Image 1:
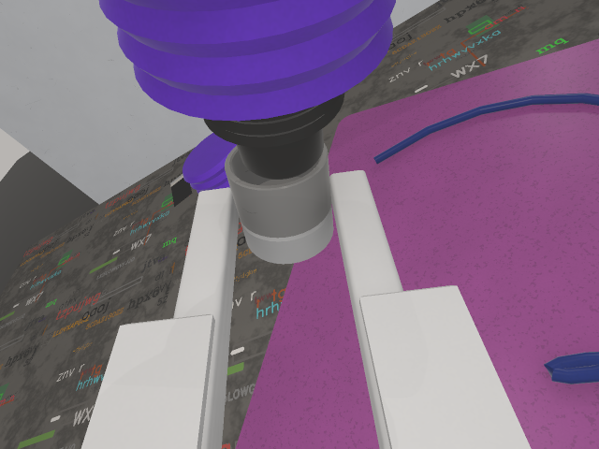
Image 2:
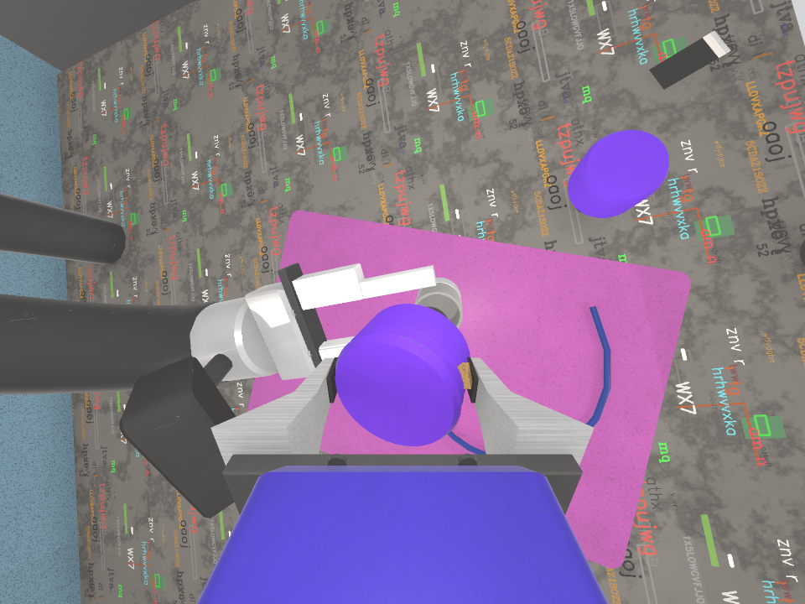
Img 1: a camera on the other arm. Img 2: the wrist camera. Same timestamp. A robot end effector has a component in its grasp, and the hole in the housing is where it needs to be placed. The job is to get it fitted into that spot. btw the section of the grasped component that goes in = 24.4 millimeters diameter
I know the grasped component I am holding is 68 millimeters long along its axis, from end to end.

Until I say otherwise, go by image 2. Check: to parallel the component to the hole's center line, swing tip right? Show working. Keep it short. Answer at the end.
Tip at (430,323)
50 mm back along its center line: (404,372)
If it were straight, that would be at (424,371)
The difference has a component of 19.5 px left
At about 2.17 px/mm, that's 19.5 / 2.17 = 9.0 mm
Its rear end leans asin(9.0 / 50) = 10° that way, so its tip points right
=> no
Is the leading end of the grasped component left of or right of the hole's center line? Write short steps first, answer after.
Tip at (430,323), hole at (437,315)
Gap along the axis ≈ 4.8 mm
Pushed straight in, it lands at (431,320)
Its miss has a component of 5.2 px left
Scale that way ≈ 1.58 px/mm
Offset = 5.2 / 1.58 = 3.3 mm
=> left
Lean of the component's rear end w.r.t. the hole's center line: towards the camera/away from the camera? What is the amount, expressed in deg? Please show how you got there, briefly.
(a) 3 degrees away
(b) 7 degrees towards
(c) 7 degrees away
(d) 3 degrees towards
Tip at (430,323)
50 mm back along its center line: (404,372)
If it were straight, that would be at (424,371)
The difference has a component of 5.0 px away from the camera
At about 1.8 px/mm, that's 5.0 / 1.8 = 2.8 mm
Its rear end leans asin(2.8 / 50) = 3° that way, so its tip points towards the camera
=> a
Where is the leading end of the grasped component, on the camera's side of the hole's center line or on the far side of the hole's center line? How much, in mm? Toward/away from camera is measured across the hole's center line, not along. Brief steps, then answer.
Image 2: tip at (430,323), hole at (437,315)
Image 1: tip at (282,149), hole at (275,156)
Let g be the gap along the axis, d the offset away from image 2's camera, and s the offset to the right in image 2
s ≈ -3.3 mm
In image 2 it looks 5.3 mm out along the axis: 0.41 g + 0.91 d + 0.02 s = 5.3
In image 1 it looks 1.5 mm out along the axis: 0.83 g - 0.21 d + 0.51 s = 1.5
Solving: g = 4.8 mm, d = 3.7 mm
=> 3.7 mm to the far side
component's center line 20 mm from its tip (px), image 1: (271,91)
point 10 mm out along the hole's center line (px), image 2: (436,322)
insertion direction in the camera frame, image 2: [0.16, -0.36, 0.92]
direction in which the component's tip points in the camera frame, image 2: [0.34, -0.38, 0.86]
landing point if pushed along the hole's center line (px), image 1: (284,163)
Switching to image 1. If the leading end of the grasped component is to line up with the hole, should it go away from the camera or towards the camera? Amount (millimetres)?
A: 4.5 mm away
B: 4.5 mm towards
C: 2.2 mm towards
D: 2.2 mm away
A
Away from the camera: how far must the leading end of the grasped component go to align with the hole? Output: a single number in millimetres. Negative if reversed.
4.5
